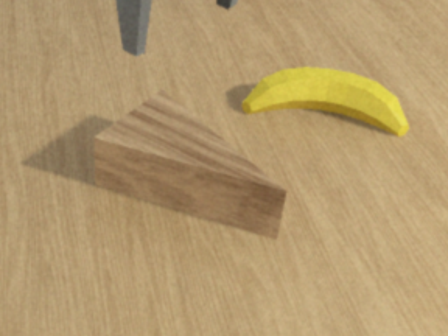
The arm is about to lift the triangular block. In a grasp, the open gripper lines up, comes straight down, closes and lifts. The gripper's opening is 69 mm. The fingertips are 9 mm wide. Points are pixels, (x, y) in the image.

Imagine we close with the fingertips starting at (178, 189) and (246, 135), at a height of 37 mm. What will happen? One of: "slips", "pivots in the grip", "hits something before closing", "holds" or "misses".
holds
